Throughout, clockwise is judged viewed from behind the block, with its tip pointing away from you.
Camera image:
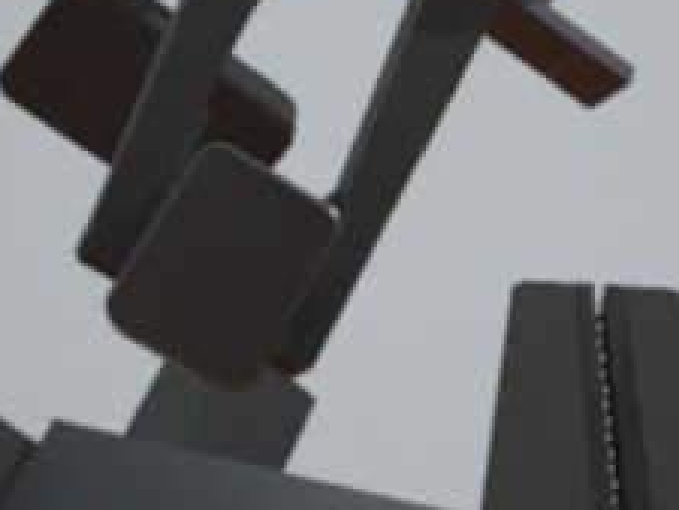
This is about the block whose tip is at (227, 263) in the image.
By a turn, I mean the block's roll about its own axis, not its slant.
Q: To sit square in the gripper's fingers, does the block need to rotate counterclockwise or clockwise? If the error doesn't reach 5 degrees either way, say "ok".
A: ok
